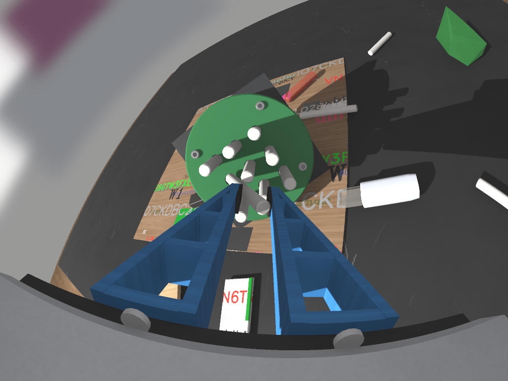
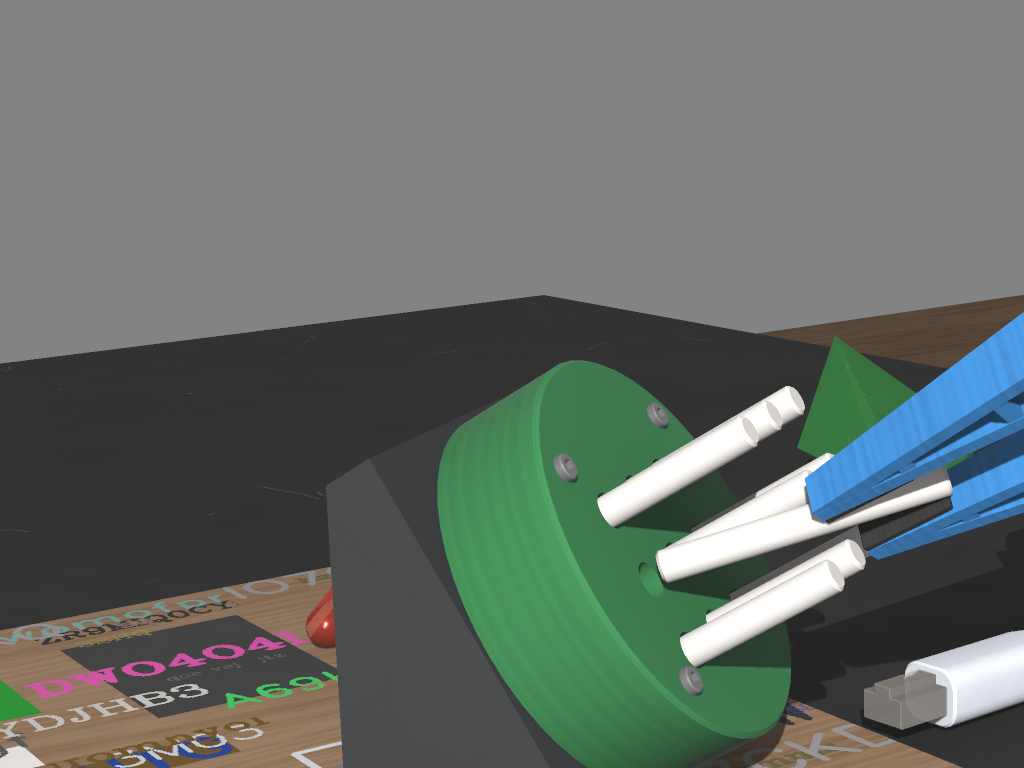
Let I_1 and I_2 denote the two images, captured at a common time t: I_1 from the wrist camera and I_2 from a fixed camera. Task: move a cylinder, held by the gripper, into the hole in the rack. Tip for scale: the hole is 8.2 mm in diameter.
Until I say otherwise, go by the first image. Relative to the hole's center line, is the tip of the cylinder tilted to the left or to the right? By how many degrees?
21.3° left
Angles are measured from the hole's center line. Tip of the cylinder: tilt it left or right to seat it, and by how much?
Right by 21.3°
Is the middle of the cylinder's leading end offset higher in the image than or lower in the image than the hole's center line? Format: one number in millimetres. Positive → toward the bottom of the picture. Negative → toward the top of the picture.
-2
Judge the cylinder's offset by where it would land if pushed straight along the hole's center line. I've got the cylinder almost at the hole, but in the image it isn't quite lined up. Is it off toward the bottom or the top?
top
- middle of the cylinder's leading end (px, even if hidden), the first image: (230, 178)
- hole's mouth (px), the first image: (230, 179)
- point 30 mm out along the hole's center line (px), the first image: (224, 191)
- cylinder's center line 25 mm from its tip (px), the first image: (241, 187)
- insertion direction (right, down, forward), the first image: [0.03, -0.27, 0.96]
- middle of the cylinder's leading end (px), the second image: (659, 567)
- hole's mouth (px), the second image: (651, 580)
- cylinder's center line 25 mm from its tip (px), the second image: (777, 531)
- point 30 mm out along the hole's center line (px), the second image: (771, 513)
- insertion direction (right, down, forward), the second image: [-0.76, 0.48, 0.44]
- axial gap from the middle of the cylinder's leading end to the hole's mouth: 3 mm
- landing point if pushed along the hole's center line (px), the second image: (649, 573)
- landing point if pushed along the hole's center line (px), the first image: (230, 177)
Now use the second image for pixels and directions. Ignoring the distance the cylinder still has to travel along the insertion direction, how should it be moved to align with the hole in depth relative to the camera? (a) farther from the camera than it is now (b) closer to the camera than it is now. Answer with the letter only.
b
